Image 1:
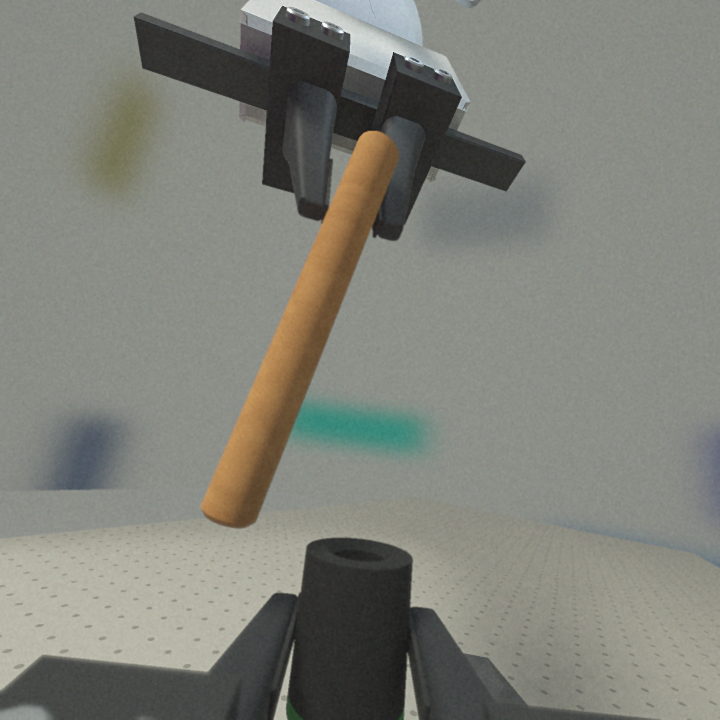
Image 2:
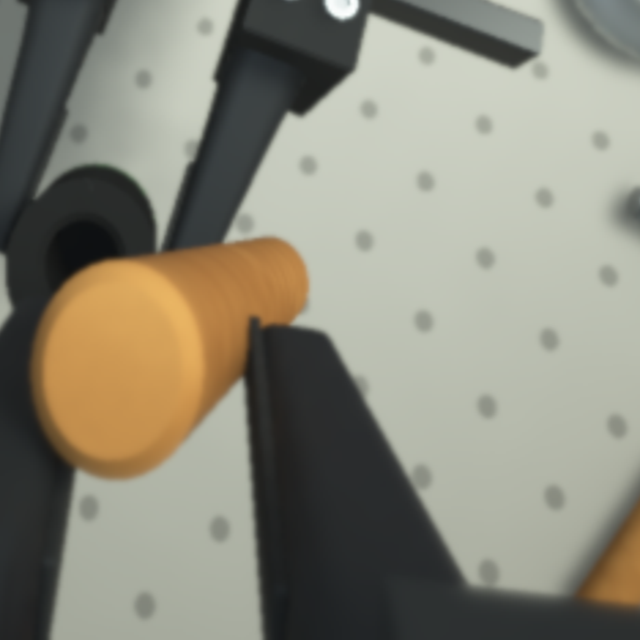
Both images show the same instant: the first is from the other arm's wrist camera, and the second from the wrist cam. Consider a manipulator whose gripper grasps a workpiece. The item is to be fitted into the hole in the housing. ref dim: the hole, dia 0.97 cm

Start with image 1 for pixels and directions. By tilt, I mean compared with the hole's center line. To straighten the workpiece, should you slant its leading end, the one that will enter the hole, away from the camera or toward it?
toward
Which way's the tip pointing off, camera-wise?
Away from the camera.
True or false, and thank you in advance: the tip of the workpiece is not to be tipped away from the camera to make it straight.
True
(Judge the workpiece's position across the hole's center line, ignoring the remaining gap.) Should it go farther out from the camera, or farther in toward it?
Farther out from the camera, 4 mm.
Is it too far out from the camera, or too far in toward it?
Too far in toward the camera, 4 mm.
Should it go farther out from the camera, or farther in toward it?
Farther out from the camera, 4 mm.
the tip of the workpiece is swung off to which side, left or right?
left
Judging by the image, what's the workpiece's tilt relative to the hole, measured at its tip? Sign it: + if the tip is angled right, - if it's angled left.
-13°
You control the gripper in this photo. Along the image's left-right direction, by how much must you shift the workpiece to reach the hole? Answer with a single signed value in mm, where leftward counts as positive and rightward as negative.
-24 mm
